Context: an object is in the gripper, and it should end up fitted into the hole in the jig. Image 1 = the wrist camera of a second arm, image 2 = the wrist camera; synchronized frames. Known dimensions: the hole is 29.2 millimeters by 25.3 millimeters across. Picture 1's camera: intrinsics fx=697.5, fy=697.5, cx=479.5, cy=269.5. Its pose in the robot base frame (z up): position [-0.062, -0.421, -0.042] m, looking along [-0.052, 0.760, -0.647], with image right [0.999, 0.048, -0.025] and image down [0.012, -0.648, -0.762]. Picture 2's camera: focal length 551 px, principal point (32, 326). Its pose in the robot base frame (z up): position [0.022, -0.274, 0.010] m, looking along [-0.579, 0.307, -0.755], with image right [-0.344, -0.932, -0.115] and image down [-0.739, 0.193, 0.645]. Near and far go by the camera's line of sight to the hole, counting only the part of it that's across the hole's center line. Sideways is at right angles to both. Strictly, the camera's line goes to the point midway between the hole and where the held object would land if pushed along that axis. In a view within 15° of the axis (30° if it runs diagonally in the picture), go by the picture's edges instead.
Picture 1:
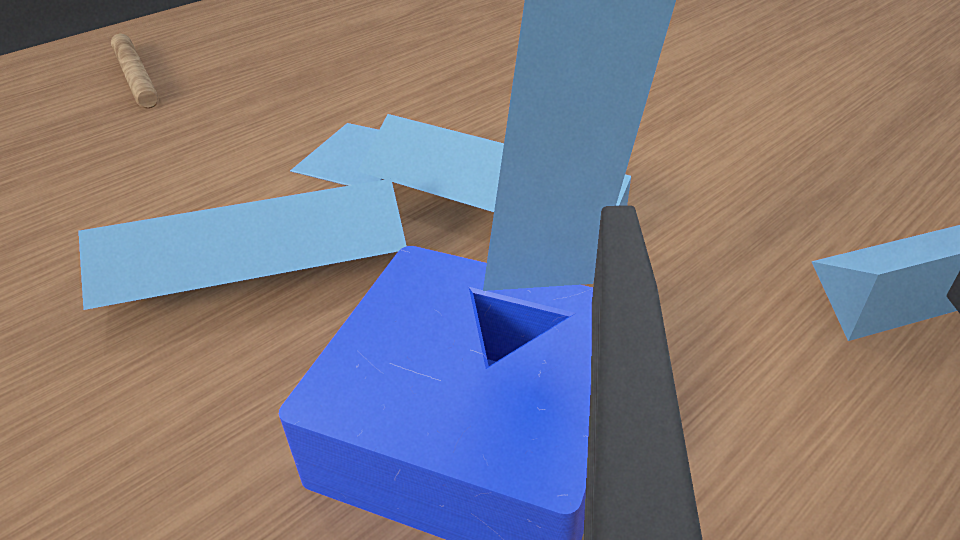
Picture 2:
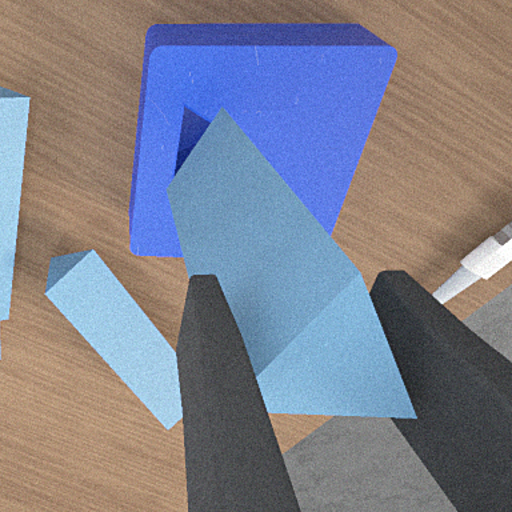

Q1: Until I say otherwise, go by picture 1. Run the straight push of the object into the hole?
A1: No. Tilt the object's back end 7 degrees to the left and 2 degrees away from the viewer, pivoting on its tip. Roll it 28 degrees anticlockwise, as seen from its back end. Shift the object 5.2 mm to the left and 1.8 mm away from the viewer. Then guide it straight in.
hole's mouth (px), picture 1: (510, 321)
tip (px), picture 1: (530, 264)
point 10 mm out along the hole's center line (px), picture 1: (510, 294)
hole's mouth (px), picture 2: (203, 150)
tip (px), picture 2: (215, 162)
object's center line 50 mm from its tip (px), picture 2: (249, 225)
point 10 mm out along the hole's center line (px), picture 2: (206, 163)
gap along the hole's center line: 22.0 mm
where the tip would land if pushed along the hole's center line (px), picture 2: (206, 135)
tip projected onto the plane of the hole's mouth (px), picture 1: (529, 326)
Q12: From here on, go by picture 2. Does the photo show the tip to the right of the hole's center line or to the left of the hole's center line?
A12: right
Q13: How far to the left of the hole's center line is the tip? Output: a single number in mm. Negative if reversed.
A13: -2.4
